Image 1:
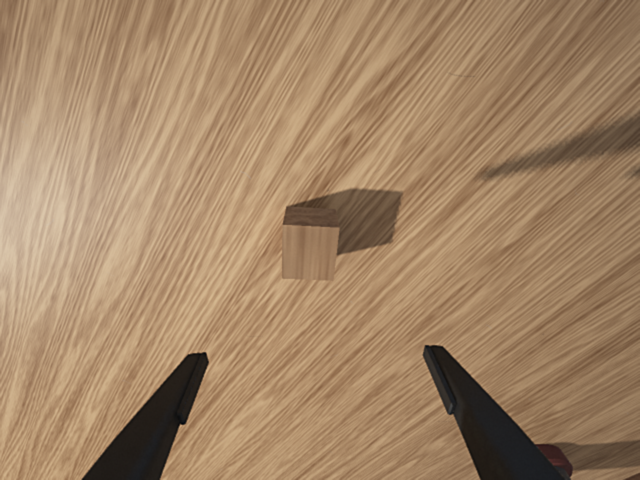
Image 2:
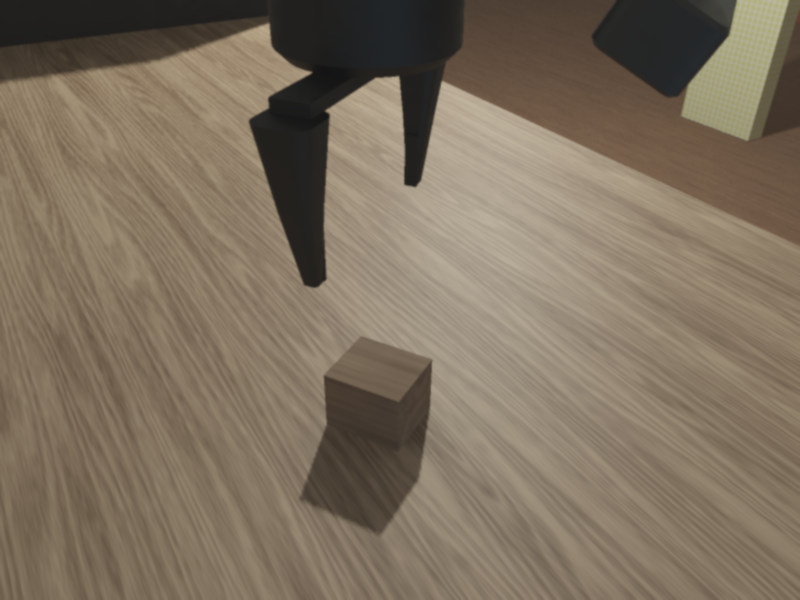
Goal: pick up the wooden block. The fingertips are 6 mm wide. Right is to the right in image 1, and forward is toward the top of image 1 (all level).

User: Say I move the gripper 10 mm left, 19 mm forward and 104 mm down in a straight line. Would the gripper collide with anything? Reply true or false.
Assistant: false
